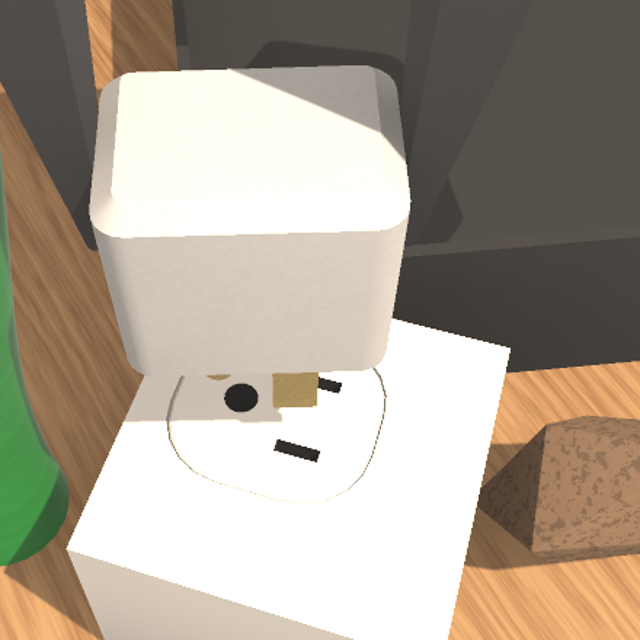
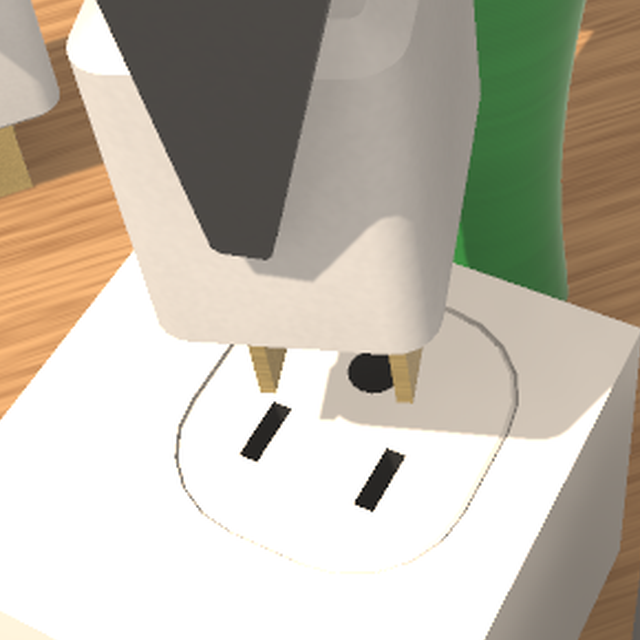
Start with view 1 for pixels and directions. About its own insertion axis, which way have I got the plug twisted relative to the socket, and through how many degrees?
Counterclockwise, through 18.6 degrees.

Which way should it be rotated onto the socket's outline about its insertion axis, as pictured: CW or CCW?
CW

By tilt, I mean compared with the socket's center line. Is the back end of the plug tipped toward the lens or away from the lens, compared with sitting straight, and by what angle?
Toward the lens, 2.4°

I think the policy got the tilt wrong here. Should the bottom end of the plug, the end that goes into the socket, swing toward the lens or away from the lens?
toward

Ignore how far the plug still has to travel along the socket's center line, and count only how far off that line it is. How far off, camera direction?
1 mm too far from the camera.

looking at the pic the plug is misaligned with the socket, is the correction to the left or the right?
to the right
